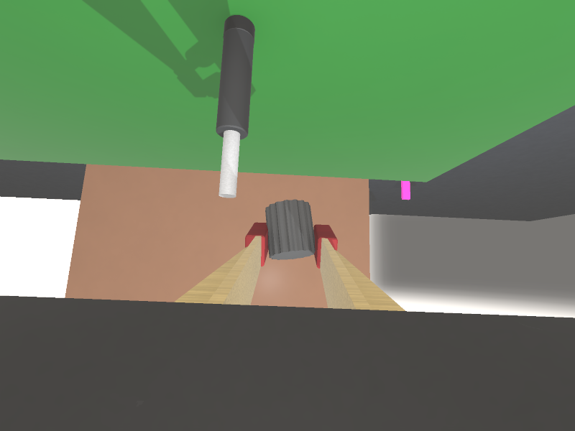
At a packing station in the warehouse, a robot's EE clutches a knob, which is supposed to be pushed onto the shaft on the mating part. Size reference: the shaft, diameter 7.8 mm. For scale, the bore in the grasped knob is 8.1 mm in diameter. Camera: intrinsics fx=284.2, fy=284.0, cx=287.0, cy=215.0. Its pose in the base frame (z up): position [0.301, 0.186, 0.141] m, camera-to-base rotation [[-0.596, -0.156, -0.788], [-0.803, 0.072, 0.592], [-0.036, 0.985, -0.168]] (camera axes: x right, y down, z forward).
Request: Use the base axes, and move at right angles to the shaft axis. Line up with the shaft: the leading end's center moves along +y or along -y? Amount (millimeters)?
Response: 18.3 mm +y
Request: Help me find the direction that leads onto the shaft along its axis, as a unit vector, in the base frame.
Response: [0.00, 0.00, -1.00]
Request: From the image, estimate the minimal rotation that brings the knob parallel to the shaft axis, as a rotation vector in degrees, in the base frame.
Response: [-12, -2, 0]
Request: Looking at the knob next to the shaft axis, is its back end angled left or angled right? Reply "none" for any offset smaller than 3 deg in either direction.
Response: Right
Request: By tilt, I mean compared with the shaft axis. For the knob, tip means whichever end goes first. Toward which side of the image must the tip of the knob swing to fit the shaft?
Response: Right
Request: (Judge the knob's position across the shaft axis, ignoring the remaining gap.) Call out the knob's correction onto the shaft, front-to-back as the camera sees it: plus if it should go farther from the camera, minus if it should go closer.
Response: -3.8 mm
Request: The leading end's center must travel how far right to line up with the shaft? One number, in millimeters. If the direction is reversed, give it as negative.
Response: -28.7
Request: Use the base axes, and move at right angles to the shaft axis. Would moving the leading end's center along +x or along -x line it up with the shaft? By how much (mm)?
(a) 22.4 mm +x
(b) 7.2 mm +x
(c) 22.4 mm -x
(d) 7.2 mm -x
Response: a
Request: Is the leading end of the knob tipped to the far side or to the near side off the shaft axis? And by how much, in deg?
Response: 9.3 deg to the far side
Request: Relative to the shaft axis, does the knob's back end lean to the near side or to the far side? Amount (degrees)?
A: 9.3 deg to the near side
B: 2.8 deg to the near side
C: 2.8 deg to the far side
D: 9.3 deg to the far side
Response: A
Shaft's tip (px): (227, 196)
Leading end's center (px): (287, 207)
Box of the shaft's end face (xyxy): [218, 193, 236, 197]
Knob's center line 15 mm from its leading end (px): (291, 237)
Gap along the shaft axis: 3.2 mm
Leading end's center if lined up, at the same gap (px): (226, 202)
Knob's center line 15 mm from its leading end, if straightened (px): (286, 238)
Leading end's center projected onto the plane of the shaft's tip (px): (287, 201)
